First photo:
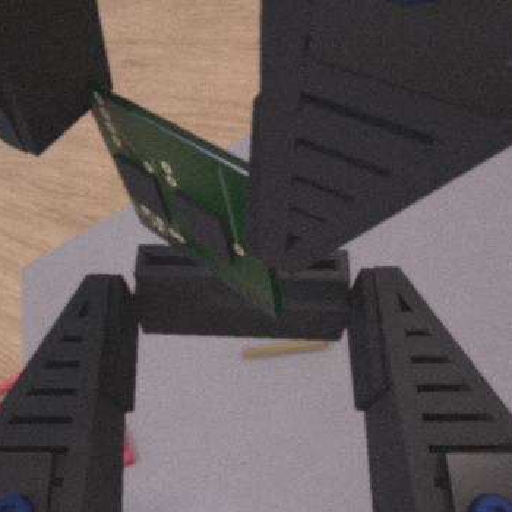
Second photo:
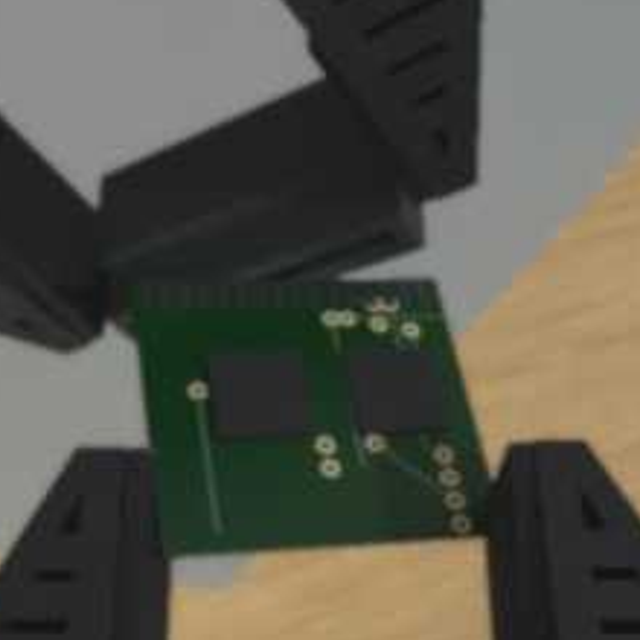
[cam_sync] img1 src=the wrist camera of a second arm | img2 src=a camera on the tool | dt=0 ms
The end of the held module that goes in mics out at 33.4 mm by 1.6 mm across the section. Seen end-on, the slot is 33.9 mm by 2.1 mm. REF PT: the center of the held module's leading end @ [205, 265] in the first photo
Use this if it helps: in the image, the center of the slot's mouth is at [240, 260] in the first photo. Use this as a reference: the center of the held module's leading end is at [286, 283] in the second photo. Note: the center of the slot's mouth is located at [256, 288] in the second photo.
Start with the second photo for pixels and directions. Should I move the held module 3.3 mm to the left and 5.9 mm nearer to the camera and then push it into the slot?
Not yet. That move goes the wrong way. Swing the held module's rear end 9° to the left, pivoting on its leading end. Roll it 41° anticlockwise, as seen from its rear end. Move the held module 3.3 mm to the left and 5.9 mm further from the camera. Then slide it straight in.

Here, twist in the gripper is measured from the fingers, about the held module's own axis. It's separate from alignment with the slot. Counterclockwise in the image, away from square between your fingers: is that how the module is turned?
No

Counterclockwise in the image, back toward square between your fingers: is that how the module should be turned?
Yes
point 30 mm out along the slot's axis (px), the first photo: [239, 137]
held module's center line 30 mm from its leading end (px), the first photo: [159, 125]
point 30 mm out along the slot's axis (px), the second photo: [252, 529]
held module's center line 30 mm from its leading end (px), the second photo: [336, 536]
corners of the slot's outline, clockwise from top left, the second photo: [131, 325], [389, 234], [397, 245], [141, 334]
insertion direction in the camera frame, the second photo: [0.02, -0.89, 0.45]
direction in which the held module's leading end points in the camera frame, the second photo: [-0.13, -0.88, 0.46]
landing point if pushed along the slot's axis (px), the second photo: [286, 255]
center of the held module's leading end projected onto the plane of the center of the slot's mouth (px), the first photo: [207, 276]
